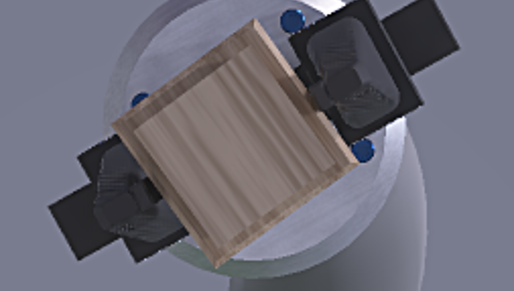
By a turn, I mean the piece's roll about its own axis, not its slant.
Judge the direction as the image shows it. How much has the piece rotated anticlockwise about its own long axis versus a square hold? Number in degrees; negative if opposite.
7
